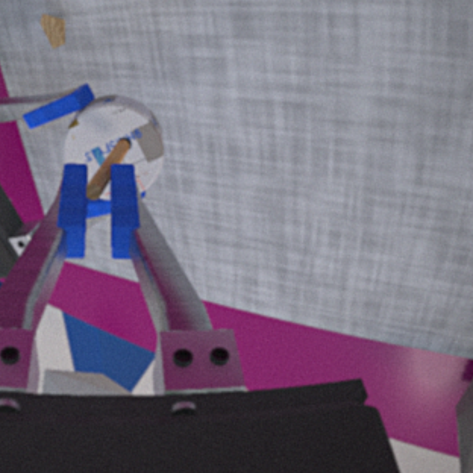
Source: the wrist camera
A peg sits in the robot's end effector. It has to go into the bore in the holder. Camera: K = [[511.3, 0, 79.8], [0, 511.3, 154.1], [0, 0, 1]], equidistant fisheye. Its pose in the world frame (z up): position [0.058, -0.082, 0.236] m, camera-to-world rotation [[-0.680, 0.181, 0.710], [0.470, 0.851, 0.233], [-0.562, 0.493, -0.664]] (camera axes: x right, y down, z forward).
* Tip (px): (122, 146)
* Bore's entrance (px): (124, 144)
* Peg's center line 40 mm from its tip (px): (99, 181)
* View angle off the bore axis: 18°
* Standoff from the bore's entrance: 10 mm
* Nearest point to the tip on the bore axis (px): (123, 151)
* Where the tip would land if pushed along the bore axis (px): (124, 138)
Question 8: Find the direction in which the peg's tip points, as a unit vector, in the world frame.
[0.41, 0.08, -0.91]
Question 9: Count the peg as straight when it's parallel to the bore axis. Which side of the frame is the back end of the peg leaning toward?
Left
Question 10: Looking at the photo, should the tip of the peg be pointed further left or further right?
It should be pointed further left.
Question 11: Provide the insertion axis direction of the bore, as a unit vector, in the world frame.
[0.52, 0.00, -0.85]
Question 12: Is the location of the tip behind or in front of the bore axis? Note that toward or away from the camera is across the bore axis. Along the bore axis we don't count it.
In front
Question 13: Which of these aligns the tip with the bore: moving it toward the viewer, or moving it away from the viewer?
Away
